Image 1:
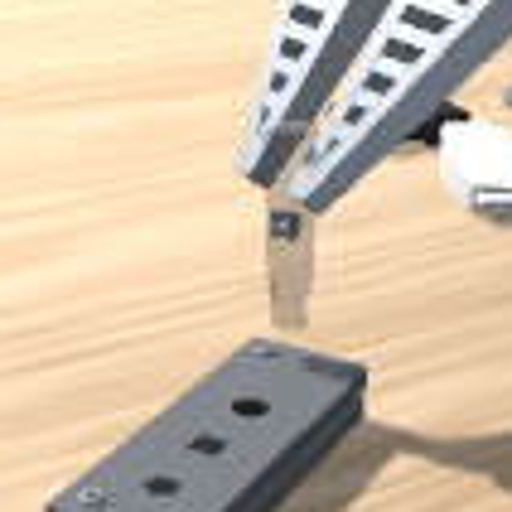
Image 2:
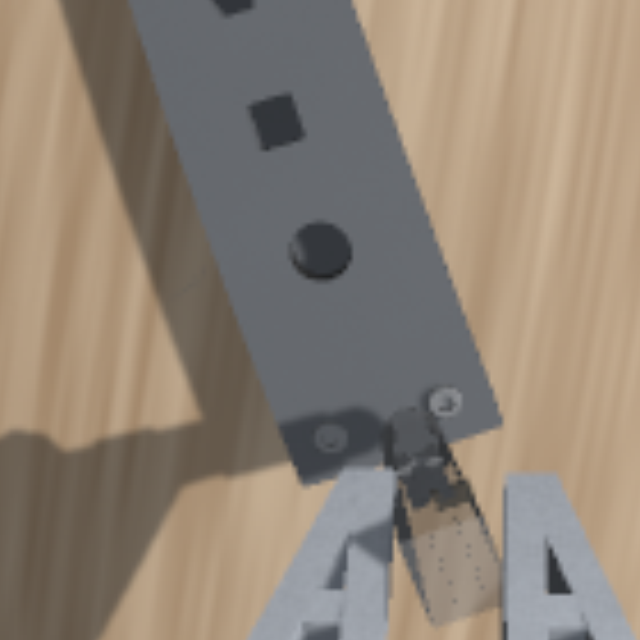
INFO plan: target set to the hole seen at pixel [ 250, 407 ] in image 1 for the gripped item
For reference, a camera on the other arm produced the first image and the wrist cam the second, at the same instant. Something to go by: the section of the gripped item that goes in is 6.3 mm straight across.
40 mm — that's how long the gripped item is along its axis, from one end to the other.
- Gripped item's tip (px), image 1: (289, 326)
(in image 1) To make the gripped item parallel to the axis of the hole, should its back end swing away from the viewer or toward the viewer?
Toward
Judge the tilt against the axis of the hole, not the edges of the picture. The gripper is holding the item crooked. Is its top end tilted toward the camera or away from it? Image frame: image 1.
away
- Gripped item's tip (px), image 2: (411, 432)
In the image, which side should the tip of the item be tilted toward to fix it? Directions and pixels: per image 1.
Left
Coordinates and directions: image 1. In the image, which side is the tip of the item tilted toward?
Right
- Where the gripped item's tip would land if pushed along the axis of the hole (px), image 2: (410, 415)
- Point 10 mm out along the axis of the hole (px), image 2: (315, 267)
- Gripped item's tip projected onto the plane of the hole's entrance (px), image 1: (287, 357)
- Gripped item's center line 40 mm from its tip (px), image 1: (291, 127)
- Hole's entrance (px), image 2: (320, 251)
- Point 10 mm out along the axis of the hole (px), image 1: (253, 359)
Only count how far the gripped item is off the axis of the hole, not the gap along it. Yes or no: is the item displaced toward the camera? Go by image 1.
No
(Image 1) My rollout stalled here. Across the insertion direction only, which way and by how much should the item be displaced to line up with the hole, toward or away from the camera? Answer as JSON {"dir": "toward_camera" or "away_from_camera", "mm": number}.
{"dir": "toward_camera", "mm": 21.9}
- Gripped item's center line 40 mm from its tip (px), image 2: (457, 572)
